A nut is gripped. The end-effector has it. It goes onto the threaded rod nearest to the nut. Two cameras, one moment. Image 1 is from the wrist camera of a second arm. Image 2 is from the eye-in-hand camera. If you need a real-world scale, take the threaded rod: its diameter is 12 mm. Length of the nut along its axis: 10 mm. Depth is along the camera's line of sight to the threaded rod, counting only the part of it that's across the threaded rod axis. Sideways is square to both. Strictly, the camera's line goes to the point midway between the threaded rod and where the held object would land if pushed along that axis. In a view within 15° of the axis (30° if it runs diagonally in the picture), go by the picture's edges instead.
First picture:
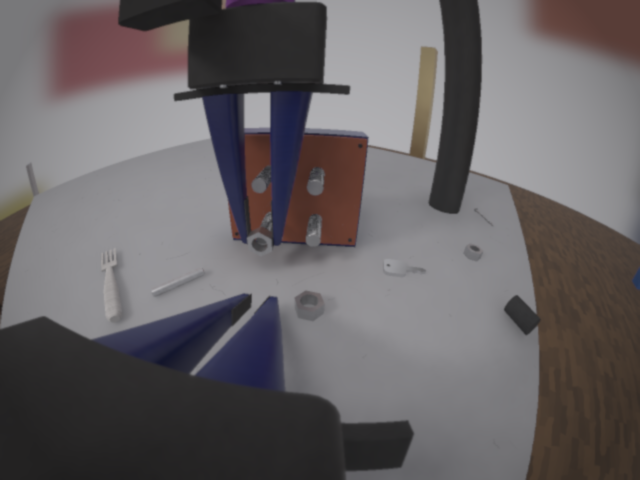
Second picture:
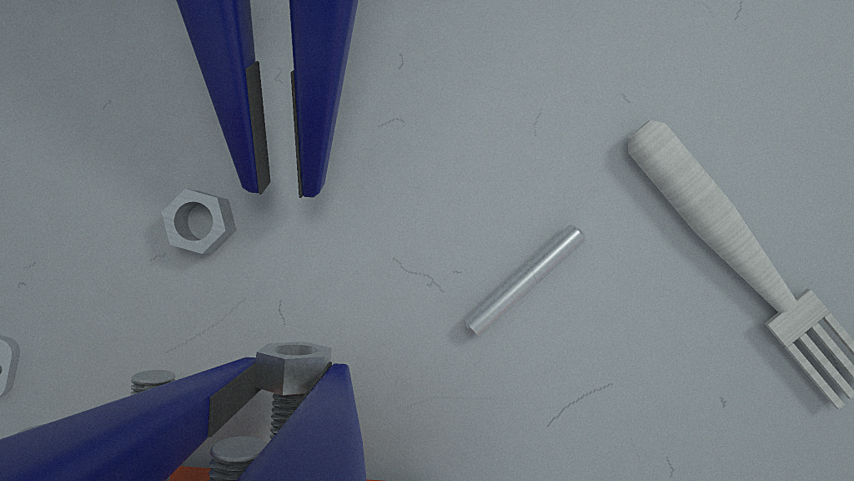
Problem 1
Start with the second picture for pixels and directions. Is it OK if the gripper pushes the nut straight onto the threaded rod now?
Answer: Yes. It's lined up and straight, so slide it straight on.
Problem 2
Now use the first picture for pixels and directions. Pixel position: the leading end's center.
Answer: [262, 238]
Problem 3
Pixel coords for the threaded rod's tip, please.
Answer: [262, 237]
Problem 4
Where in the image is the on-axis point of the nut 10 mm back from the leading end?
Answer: [259, 244]
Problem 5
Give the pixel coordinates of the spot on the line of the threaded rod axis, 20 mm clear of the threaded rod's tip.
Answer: [256, 251]
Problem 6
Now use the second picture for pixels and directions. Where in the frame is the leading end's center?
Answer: [293, 384]
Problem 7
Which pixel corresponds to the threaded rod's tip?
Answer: [293, 385]
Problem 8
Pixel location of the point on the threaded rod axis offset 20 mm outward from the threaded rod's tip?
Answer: [297, 317]
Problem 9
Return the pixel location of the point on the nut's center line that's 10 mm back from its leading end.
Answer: [295, 350]
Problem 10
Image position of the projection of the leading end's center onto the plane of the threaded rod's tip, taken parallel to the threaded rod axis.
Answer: [293, 384]
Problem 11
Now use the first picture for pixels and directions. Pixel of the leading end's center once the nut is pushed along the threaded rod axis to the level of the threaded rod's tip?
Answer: [262, 238]
